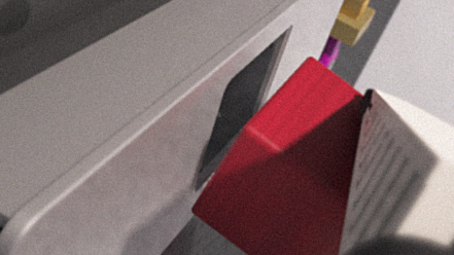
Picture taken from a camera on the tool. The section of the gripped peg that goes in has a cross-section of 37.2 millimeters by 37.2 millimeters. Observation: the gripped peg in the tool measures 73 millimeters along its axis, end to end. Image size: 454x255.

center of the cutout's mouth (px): [244, 107]
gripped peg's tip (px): [250, 131]
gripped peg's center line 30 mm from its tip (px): [342, 201]
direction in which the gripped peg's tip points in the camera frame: [-0.80, -0.60, 0.00]
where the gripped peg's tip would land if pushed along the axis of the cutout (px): [231, 120]
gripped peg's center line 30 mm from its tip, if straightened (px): [352, 188]
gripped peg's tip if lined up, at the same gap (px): [263, 117]

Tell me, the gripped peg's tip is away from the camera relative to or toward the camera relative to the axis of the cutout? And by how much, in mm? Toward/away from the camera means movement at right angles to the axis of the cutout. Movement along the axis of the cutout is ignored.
toward, 5.9 mm

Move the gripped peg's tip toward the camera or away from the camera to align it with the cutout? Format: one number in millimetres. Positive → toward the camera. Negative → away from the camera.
-5.9

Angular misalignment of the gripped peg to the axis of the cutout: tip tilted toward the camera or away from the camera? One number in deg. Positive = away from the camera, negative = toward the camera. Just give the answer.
-6.6

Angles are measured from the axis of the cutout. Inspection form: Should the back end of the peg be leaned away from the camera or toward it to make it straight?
The back end should be leaned 6.6° toward the camera.

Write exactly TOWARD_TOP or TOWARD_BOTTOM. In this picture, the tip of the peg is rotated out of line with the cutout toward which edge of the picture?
TOWARD_TOP

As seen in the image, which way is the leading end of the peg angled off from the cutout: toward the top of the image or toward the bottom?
top

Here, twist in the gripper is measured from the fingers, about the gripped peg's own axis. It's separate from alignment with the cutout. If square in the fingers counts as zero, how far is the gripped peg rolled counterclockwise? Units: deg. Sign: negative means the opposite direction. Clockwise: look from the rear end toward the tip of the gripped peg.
16.0

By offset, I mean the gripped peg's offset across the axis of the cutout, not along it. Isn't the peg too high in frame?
No

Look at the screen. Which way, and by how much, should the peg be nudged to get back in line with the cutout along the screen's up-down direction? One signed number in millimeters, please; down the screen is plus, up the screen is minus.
-4.8 mm

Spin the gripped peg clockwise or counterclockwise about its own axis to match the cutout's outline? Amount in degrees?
clockwise, 2.5 degrees

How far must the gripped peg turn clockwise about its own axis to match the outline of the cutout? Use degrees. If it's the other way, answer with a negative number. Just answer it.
2.5
